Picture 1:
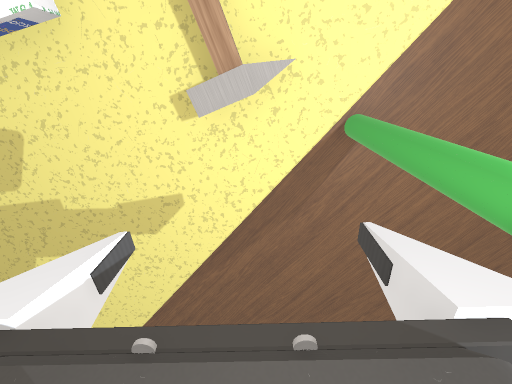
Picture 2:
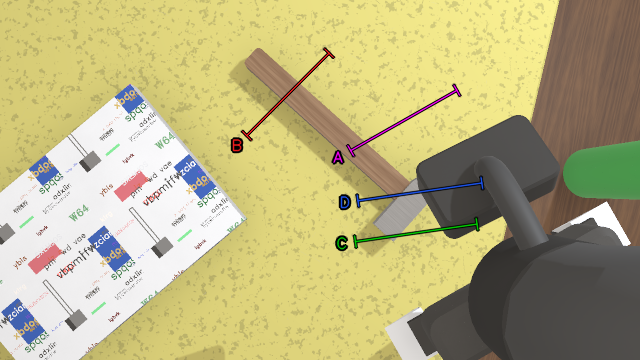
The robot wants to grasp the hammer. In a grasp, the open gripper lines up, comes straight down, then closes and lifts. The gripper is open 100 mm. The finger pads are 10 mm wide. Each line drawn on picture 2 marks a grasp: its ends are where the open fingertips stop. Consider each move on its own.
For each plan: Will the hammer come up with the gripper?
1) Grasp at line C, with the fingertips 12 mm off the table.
No
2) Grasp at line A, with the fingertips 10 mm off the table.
No
